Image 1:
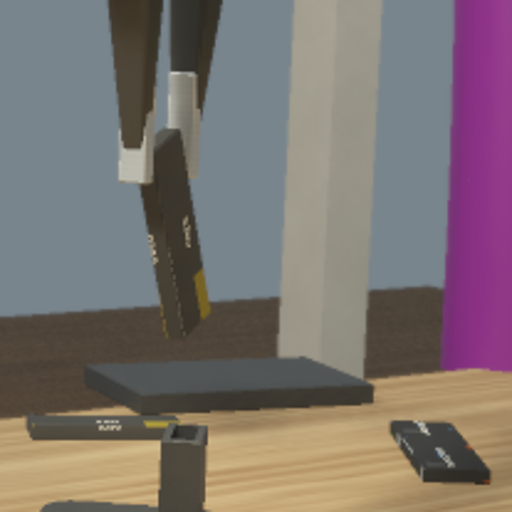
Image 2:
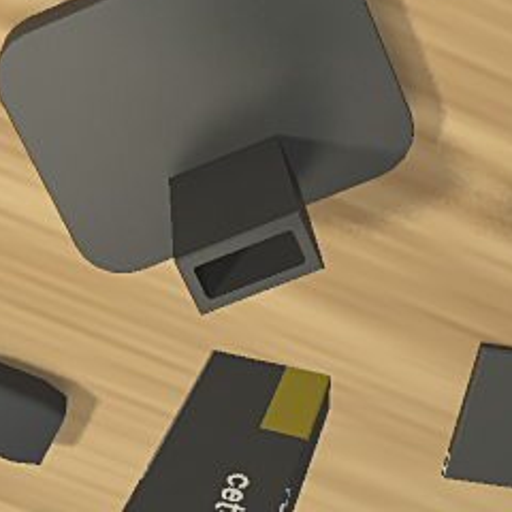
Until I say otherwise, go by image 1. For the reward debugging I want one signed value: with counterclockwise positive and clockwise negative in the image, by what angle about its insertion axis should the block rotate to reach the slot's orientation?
24°
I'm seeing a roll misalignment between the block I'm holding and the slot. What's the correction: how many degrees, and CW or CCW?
24° CCW
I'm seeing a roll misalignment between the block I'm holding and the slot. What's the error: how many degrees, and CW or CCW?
24° CW
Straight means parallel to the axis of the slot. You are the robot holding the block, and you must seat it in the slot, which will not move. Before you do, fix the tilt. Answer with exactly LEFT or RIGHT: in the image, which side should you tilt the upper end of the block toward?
RIGHT
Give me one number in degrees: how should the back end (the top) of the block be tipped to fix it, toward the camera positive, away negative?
-19°
